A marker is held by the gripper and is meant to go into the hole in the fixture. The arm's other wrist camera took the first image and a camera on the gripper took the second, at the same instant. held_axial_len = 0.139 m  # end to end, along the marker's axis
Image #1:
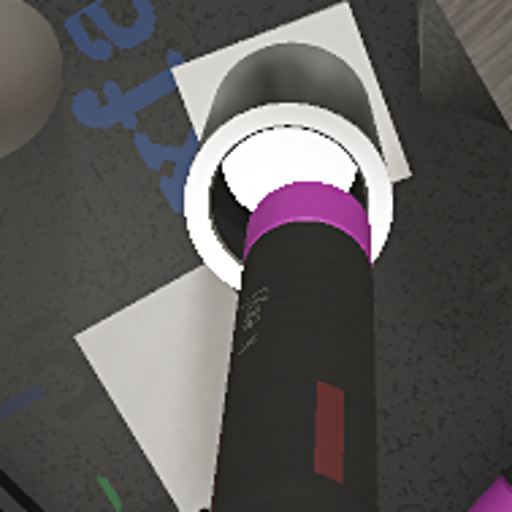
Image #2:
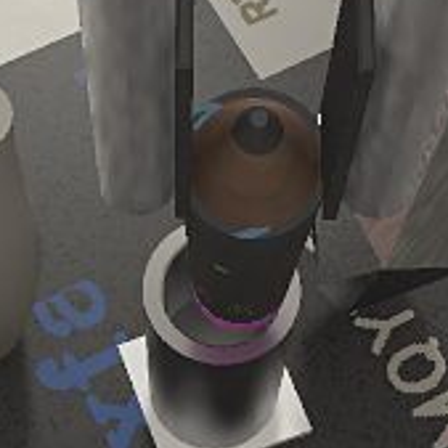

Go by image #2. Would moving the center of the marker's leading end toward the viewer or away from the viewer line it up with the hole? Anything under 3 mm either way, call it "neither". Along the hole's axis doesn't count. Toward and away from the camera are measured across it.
neither
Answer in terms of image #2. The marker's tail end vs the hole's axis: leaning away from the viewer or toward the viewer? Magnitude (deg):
Toward, 13°
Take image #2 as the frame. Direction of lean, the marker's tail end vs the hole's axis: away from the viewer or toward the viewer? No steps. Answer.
Toward
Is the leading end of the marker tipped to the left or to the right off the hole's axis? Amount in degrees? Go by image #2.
0°
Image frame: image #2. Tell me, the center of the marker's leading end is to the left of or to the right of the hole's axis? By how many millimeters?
Right, 3.5 mm
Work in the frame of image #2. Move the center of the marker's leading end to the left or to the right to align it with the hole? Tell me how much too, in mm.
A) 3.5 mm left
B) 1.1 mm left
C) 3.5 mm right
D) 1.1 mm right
A
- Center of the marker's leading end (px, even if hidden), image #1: (309, 232)
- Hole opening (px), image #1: (287, 204)
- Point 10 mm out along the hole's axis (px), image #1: (287, 219)
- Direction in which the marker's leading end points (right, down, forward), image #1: [0.18, -0.43, 0.89]
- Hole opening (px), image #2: (221, 289)
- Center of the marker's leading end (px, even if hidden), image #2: (239, 284)
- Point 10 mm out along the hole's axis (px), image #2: (223, 271)
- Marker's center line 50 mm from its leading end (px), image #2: (244, 245)
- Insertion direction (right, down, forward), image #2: [0.00, 0.33, 0.95]
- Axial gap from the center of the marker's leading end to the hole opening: 9.0 mm
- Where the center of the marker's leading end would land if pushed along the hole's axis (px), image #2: (238, 299)
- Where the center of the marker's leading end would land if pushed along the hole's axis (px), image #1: (308, 218)
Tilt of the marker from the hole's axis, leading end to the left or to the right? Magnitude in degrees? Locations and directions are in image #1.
Right, 1°
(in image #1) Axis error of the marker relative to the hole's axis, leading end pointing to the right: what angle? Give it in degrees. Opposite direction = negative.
1
